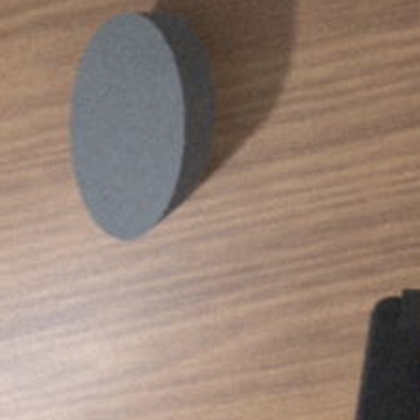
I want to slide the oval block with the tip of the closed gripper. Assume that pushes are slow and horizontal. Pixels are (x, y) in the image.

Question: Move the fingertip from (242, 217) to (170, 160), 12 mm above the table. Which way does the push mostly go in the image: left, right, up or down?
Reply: left

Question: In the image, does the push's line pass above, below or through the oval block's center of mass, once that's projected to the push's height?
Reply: Below it

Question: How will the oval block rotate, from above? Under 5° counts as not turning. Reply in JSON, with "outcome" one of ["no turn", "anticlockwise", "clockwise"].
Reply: {"outcome": "clockwise"}
